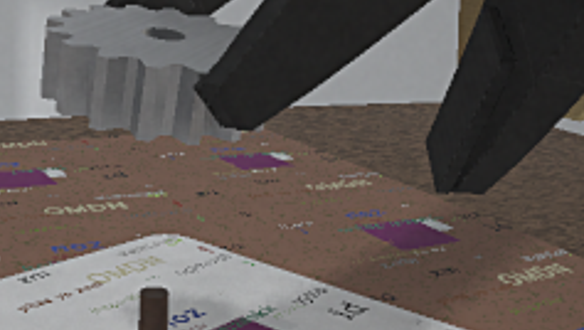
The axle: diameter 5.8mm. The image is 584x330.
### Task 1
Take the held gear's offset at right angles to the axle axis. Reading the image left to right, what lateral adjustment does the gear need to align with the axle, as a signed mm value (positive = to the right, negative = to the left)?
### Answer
+1.0 mm
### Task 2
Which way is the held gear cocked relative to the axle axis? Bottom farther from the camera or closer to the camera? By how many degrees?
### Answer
farther, 10.2 deg
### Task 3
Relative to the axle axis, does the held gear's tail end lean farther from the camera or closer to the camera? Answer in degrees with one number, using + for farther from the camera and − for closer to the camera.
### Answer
-10.2
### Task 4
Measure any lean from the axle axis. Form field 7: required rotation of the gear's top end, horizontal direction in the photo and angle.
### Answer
Left, 6.2°
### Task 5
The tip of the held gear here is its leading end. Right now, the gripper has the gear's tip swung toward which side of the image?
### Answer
Left
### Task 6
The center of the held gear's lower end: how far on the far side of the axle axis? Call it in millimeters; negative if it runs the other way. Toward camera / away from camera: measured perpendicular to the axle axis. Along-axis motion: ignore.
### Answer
1.2
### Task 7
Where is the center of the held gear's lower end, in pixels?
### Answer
(154, 98)
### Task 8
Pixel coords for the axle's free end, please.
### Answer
(154, 292)
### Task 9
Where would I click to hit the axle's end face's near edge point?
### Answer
(154, 298)
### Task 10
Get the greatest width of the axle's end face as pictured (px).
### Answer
30 px
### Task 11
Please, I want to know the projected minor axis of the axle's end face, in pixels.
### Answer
12 px
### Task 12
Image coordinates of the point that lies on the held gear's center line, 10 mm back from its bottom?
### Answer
(162, 45)
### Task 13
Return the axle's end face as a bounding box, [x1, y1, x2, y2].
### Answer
[139, 286, 169, 298]
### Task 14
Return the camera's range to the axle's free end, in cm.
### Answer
15.7 cm
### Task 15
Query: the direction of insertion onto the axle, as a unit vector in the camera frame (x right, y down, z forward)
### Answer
[-0.02, 0.96, 0.27]
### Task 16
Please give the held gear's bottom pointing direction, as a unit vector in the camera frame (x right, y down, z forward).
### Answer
[-0.13, 0.89, 0.43]
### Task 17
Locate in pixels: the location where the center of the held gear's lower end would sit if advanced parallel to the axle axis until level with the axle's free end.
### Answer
(149, 289)
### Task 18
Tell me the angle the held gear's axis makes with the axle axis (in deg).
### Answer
11.9 deg
